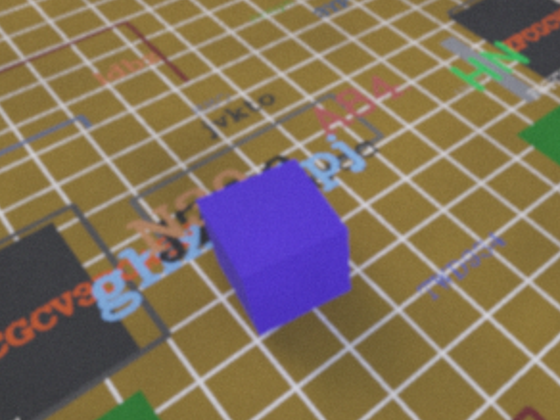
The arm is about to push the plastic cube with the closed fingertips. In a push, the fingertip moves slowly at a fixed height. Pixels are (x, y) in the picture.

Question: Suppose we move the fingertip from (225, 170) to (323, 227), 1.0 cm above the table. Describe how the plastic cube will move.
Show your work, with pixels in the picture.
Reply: In the picture, it goes mostly right.
The center of mass is at (277, 247). Projected to the push's height, it's at (280, 258).
The push's line passes above the center of mass.
Pushing right, above the center of mass, turns it clockwise.
Answer: It slides, and turns clockwise by about 45° (seen from above).
